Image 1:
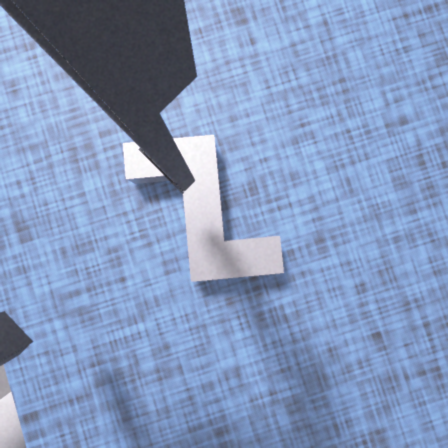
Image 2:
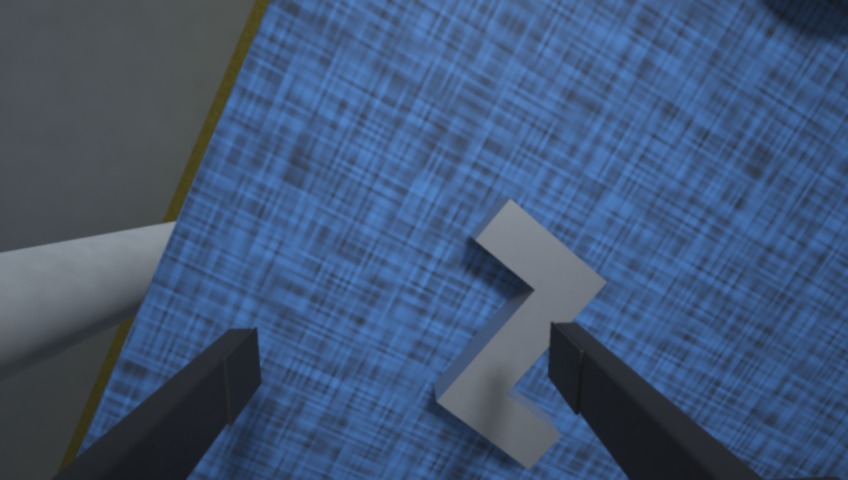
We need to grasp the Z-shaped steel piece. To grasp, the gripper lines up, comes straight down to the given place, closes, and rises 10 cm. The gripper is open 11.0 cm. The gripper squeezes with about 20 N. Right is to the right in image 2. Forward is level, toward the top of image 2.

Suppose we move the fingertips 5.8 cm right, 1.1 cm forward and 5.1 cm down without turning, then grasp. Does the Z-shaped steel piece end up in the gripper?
Yes

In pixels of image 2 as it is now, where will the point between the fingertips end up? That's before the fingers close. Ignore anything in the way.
(517, 283)

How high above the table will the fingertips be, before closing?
1.0 cm
